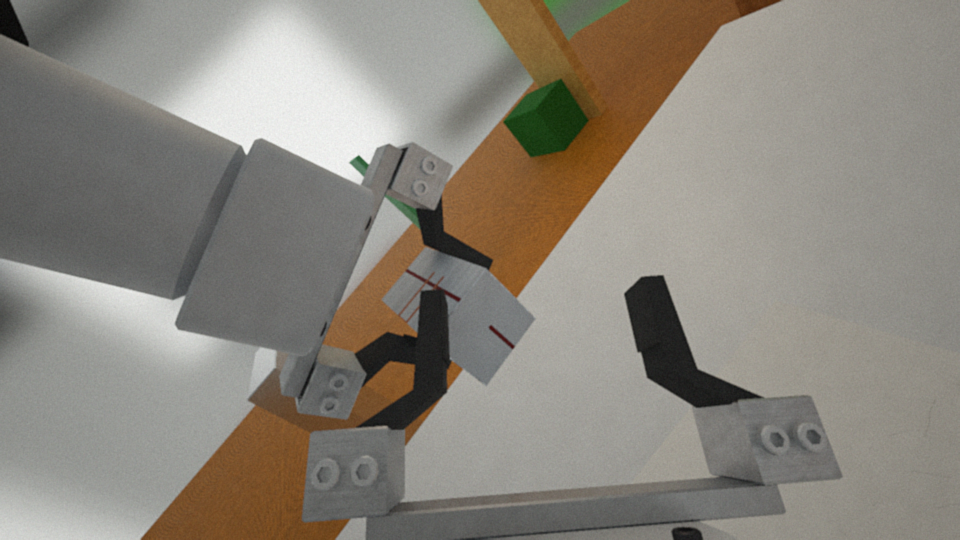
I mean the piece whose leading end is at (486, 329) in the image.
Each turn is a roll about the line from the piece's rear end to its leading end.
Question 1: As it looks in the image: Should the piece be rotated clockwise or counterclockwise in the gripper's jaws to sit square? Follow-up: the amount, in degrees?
18° counterclockwise
